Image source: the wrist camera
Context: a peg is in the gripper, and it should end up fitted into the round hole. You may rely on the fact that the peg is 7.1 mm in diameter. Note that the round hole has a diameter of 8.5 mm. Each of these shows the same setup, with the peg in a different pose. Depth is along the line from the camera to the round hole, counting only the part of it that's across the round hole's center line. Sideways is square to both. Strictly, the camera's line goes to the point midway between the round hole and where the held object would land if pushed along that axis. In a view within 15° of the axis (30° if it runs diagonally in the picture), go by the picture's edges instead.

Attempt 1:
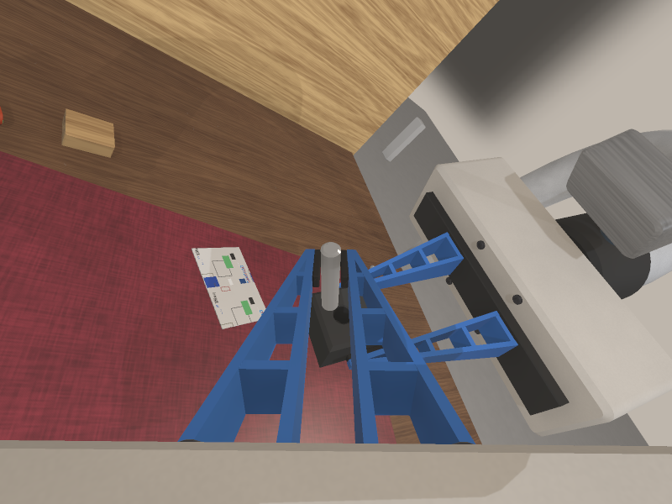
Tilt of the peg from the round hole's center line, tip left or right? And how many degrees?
13 degrees right
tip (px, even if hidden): (329, 304)
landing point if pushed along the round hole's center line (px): (326, 311)
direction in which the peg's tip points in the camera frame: [-0.02, 0.64, 0.77]

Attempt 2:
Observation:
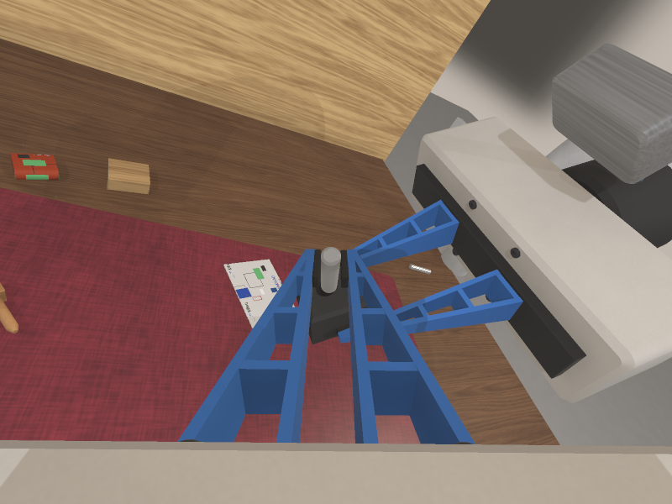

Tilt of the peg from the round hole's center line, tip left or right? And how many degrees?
1 degree left
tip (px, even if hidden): (328, 285)
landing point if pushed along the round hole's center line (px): (328, 288)
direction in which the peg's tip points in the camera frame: [-0.04, 0.37, 0.93]

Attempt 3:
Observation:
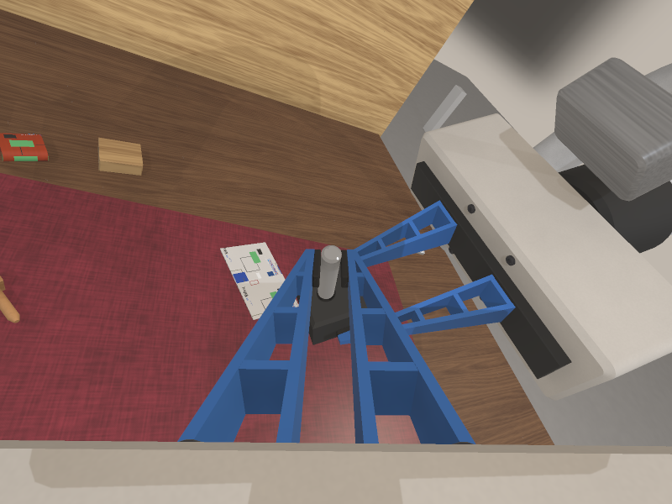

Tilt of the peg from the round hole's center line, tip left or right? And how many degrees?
2 degrees left
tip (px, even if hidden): (325, 292)
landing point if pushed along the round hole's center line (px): (325, 300)
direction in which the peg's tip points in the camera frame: [-0.08, 0.46, 0.88]

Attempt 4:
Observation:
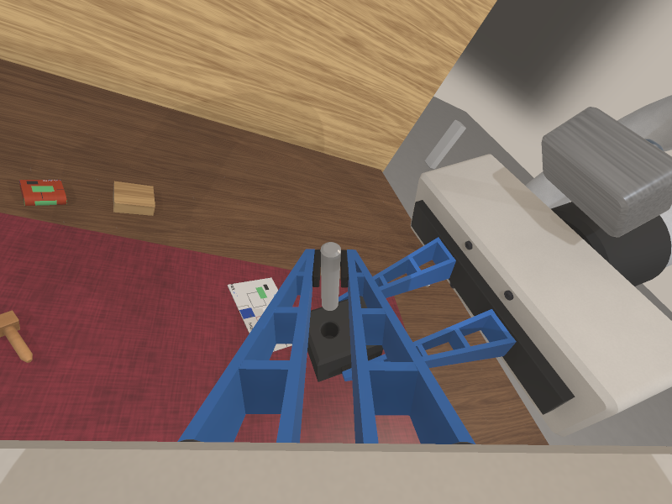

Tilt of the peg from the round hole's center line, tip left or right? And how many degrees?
0 degrees
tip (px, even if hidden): (329, 304)
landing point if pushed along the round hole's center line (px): (329, 329)
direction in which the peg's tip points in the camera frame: [-0.02, 0.64, 0.77]

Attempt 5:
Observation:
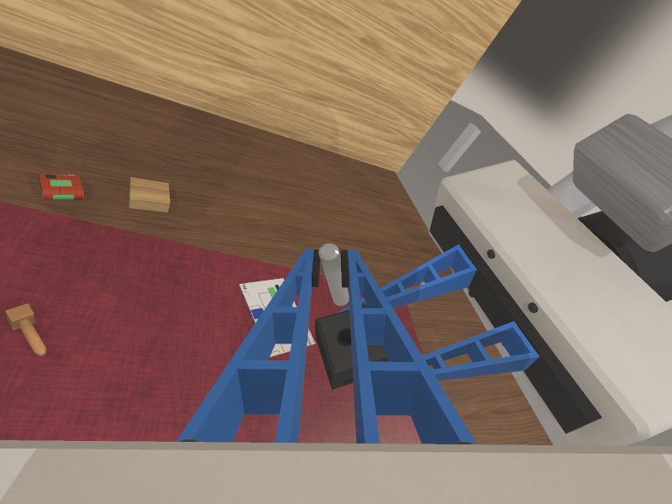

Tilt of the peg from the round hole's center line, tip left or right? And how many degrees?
9 degrees right
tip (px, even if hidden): (341, 299)
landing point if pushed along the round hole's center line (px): (339, 322)
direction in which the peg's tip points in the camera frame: [0.13, 0.56, 0.82]

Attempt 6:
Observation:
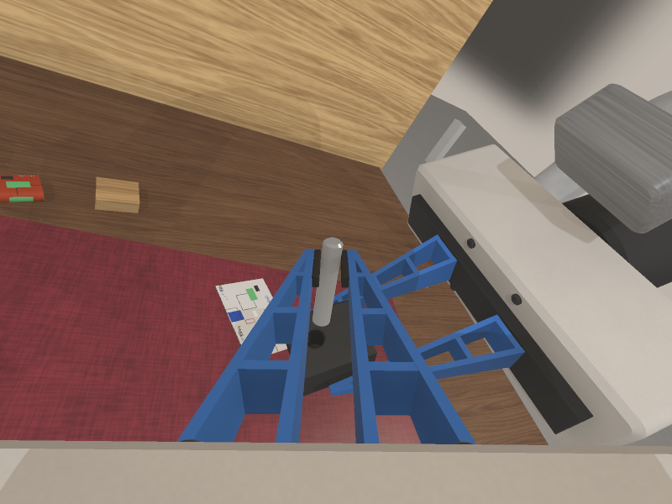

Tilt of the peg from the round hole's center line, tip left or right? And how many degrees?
8 degrees left
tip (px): (320, 321)
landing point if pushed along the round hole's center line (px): (321, 334)
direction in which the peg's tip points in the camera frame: [-0.14, 0.85, 0.51]

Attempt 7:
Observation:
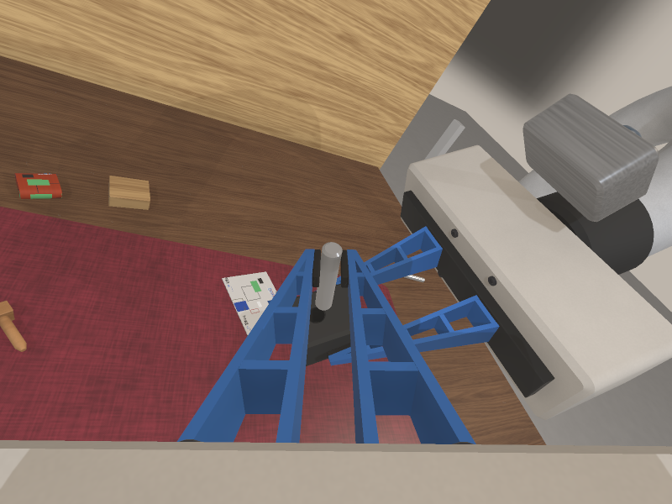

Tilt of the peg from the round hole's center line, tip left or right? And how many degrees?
5 degrees left
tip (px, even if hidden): (323, 304)
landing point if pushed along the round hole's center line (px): (323, 327)
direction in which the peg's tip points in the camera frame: [-0.11, 0.63, 0.77]

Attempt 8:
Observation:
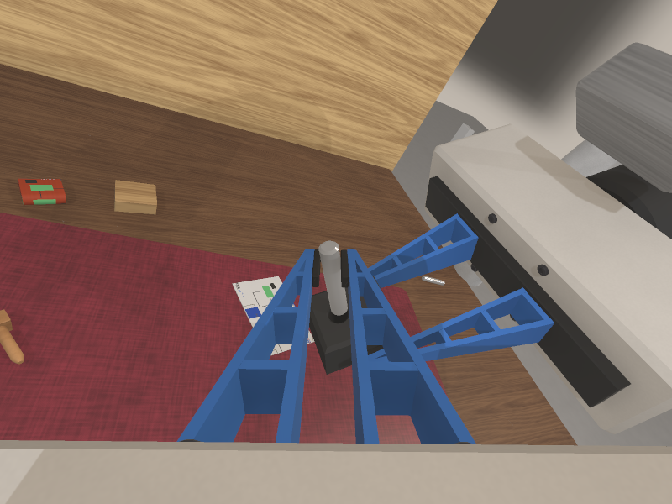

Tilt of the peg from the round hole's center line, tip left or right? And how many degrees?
5 degrees right
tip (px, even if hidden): (339, 309)
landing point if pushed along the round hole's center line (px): (339, 310)
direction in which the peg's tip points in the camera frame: [0.11, 0.70, 0.70]
